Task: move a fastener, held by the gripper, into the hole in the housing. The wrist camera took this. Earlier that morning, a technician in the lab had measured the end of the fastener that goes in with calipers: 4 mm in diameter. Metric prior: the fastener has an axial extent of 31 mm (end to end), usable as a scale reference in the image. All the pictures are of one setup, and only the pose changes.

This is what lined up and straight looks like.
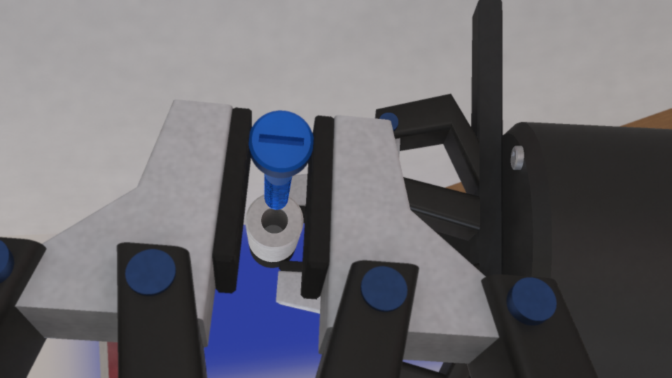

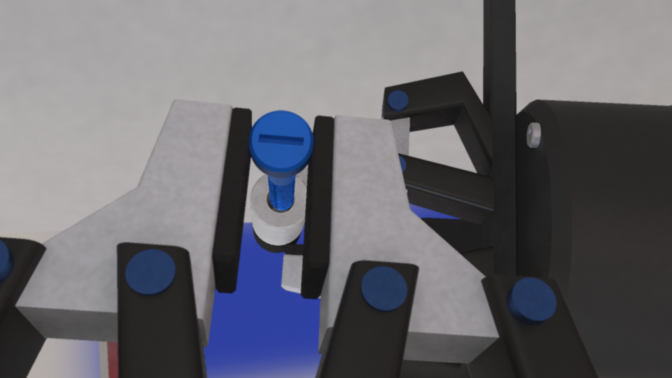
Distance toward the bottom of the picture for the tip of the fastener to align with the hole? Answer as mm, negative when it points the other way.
-3
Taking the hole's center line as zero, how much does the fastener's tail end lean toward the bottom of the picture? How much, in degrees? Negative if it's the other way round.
0
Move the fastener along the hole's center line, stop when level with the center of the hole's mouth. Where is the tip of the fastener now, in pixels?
(280,214)

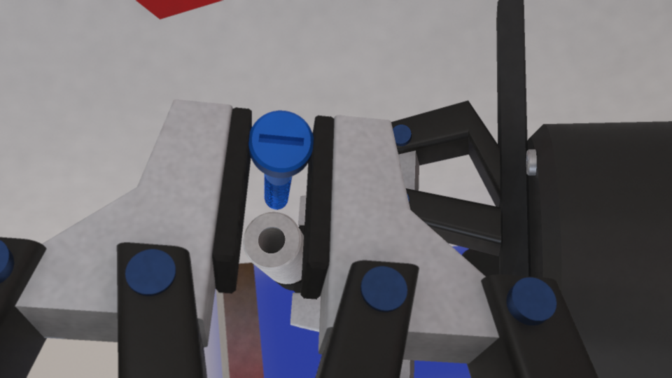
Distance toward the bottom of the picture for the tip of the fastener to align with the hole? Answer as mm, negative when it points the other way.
3
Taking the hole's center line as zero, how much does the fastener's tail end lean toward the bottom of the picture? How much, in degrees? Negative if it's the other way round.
3
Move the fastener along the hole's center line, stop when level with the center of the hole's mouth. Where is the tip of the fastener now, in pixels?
(292,223)

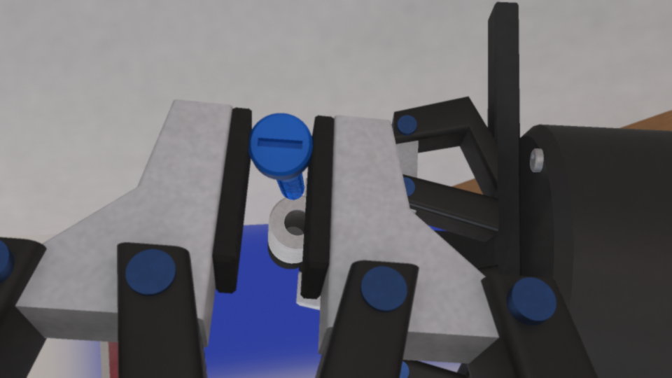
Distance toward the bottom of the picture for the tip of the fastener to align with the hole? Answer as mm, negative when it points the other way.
2
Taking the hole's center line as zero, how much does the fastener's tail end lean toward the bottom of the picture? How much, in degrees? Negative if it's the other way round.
4
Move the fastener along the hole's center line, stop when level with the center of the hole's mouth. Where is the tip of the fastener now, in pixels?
(288,212)
